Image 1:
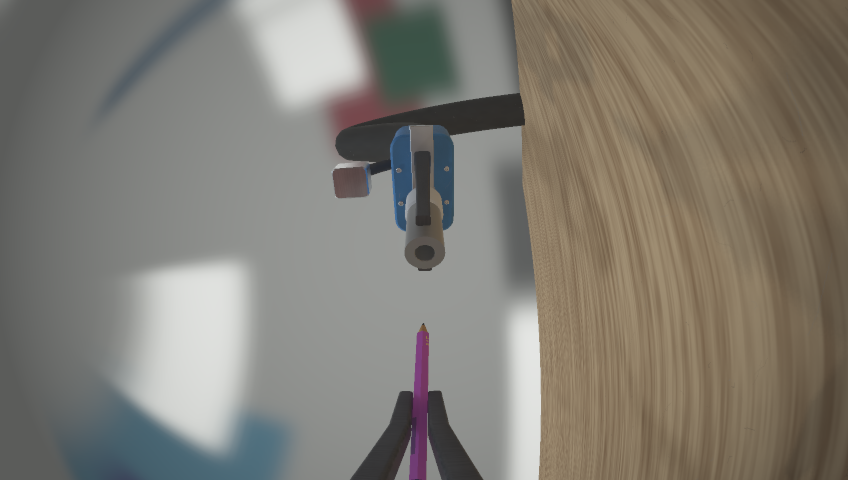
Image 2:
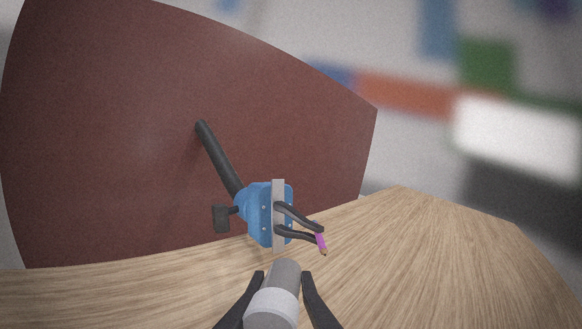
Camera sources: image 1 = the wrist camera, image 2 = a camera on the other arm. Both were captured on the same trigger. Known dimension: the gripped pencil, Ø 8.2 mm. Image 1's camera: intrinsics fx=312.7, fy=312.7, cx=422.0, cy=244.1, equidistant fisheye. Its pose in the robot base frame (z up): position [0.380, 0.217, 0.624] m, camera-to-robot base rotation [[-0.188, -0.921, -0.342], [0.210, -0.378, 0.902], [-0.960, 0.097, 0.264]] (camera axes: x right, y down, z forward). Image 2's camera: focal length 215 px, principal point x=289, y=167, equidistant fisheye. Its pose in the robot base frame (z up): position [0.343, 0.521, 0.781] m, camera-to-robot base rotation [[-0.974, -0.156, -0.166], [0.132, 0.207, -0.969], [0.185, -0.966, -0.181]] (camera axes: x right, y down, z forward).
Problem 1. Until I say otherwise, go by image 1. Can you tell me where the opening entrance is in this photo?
x=424, y=253
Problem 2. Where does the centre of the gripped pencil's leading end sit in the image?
x=423, y=323
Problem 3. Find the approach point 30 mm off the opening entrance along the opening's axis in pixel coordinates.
x=425, y=287
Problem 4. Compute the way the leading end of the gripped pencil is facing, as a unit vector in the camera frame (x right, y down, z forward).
[0.03, -0.52, 0.86]
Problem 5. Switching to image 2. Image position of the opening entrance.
x=285, y=272
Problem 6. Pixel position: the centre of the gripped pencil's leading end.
x=325, y=255
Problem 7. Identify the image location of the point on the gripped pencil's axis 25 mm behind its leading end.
x=321, y=245
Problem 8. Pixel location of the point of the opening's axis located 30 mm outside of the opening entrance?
x=289, y=257
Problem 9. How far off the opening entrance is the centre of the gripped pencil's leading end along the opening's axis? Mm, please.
29.8 mm
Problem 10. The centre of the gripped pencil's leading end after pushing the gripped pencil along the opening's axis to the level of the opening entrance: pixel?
x=327, y=271
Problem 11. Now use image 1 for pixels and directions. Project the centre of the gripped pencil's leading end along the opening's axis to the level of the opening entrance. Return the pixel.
x=423, y=289
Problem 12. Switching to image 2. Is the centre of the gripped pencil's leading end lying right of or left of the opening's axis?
Right
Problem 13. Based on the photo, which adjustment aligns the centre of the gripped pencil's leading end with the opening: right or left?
Left
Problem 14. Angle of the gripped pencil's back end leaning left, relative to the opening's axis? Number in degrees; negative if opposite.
5
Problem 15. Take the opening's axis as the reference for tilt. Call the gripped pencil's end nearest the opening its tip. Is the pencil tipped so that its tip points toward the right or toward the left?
Its tip points toward the right.
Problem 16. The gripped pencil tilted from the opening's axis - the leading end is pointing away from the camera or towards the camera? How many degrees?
1° away
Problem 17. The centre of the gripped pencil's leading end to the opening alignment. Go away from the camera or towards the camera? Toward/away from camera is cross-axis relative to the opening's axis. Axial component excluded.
Away
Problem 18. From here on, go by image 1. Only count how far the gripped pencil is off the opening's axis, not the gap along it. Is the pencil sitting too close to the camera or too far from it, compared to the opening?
Too far
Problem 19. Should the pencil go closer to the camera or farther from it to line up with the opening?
Closer
